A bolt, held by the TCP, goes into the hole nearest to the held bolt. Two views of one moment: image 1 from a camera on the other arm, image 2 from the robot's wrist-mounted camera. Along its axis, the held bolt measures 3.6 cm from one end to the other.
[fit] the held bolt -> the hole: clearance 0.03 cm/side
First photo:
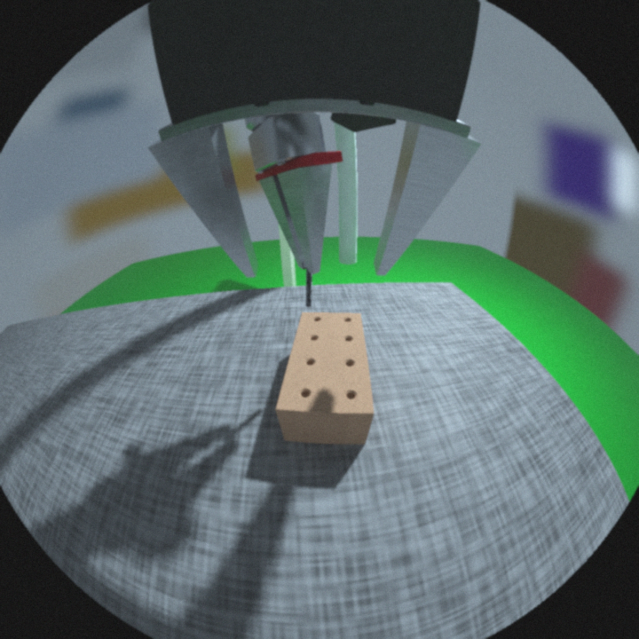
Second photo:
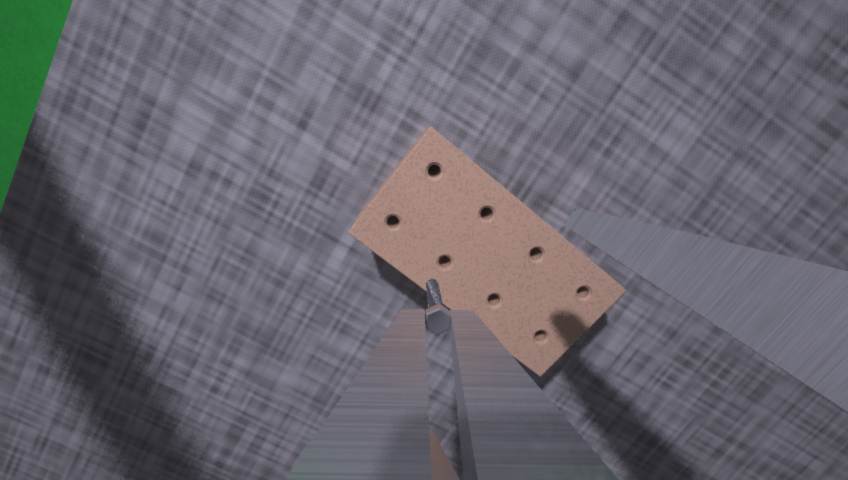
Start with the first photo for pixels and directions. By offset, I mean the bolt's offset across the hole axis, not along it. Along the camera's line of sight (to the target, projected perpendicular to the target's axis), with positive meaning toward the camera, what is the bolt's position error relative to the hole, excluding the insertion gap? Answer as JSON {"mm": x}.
{"mm": -6}
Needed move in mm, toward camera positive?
6 mm
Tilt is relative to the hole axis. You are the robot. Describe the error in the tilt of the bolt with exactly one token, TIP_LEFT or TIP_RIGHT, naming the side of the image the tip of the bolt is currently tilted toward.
TIP_LEFT
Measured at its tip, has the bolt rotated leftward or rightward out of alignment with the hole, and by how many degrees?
Leftward, 3°
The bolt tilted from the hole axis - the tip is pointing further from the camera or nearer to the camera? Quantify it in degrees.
1 degree nearer
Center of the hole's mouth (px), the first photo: (314, 337)
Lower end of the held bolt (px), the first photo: (308, 305)
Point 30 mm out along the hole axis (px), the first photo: (312, 305)
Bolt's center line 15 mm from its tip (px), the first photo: (308, 288)
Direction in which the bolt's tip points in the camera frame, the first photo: [-0.04, 0.87, 0.50]
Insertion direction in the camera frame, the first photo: [0.02, 0.85, 0.52]
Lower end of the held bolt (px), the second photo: (432, 284)
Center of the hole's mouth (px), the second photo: (445, 262)
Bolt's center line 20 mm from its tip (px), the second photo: (435, 302)
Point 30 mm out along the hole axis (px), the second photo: (450, 288)
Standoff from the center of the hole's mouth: 27 mm
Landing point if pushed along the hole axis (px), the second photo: (430, 262)
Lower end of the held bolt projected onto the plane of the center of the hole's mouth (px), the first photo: (310, 333)
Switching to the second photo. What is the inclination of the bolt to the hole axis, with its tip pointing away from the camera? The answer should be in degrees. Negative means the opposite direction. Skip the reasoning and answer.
4
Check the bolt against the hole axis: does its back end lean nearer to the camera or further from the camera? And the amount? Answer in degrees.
4 degrees nearer
